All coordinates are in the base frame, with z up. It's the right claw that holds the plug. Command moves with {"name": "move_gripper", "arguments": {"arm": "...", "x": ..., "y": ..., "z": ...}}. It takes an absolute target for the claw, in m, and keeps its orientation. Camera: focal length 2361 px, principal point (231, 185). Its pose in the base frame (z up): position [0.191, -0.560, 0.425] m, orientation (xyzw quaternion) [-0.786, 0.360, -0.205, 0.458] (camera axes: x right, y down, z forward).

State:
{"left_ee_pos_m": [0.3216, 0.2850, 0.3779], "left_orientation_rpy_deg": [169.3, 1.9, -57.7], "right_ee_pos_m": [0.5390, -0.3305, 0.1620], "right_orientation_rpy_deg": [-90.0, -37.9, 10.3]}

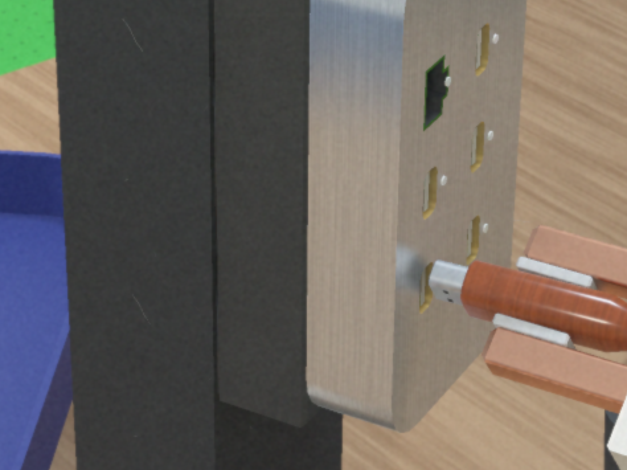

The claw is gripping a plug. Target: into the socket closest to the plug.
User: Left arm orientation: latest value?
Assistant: [169.3, 1.9, -57.7]
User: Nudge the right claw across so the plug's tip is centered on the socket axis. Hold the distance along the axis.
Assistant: {"name": "move_gripper", "arguments": {"arm": "right", "x": 0.5389, "y": -0.3305, "z": 0.1592}}
